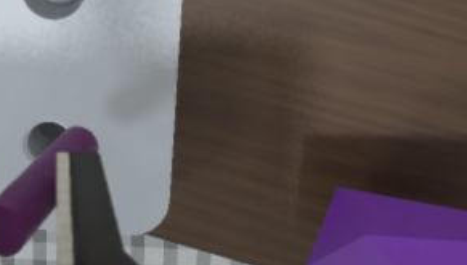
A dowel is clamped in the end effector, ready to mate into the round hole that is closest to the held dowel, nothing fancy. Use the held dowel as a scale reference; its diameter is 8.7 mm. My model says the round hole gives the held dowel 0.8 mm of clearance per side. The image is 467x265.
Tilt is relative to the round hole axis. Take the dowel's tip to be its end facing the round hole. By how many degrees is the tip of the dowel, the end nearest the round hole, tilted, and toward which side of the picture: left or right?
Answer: 14° to the right

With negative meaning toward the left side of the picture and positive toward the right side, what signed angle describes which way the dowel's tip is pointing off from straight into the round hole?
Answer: +14°

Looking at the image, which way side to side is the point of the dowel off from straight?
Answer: Right

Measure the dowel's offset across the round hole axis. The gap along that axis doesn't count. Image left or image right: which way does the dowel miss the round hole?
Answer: Image right

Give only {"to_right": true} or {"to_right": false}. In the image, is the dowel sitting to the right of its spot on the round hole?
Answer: {"to_right": true}

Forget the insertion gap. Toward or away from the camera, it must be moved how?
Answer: Away from the camera

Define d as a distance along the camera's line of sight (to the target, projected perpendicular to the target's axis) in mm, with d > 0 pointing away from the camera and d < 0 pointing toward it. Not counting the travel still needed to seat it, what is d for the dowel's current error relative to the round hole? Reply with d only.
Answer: -5.9
